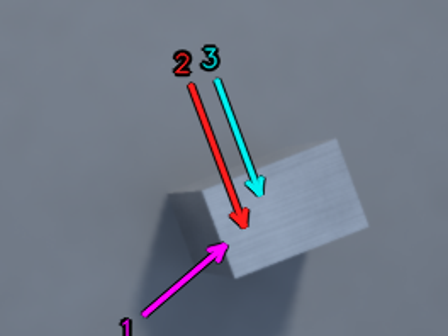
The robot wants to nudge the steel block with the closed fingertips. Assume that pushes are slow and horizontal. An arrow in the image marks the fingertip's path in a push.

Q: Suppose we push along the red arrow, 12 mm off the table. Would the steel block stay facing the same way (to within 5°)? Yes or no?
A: No
